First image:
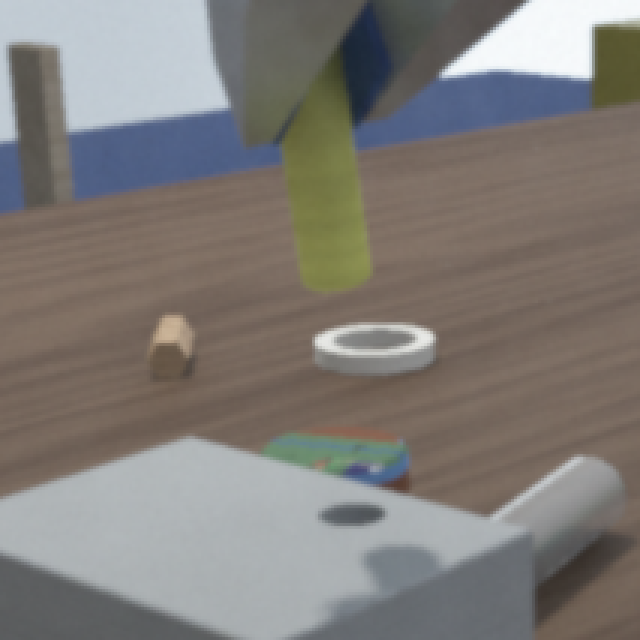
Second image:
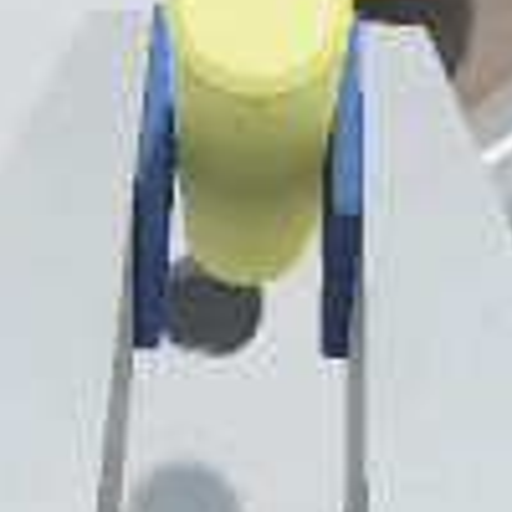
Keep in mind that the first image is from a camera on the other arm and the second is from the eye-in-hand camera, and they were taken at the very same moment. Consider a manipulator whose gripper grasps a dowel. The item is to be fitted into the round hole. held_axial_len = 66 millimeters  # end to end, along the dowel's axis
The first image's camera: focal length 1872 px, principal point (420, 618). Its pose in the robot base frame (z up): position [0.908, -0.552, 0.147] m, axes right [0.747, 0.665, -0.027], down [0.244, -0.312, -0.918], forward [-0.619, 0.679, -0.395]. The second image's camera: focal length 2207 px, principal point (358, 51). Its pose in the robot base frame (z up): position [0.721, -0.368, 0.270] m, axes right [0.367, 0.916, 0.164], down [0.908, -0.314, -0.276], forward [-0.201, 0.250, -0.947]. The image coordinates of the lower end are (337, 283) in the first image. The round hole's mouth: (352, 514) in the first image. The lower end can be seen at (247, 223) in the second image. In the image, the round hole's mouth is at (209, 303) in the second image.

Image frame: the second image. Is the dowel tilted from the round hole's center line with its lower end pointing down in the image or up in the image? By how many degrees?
0 deg

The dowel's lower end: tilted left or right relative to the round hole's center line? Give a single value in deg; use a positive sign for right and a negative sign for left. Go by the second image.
6
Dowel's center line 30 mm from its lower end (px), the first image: (310, 100)
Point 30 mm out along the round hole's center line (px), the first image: (344, 346)
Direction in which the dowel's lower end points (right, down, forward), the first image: [0.12, 0.89, 0.43]
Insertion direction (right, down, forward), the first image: [0.03, 0.92, 0.40]
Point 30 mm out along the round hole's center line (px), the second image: (240, 250)
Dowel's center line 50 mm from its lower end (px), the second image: (255, 70)
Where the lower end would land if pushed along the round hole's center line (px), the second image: (203, 300)
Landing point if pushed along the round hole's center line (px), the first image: (348, 514)

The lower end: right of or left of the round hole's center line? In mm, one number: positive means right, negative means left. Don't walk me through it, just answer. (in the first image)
-0.7
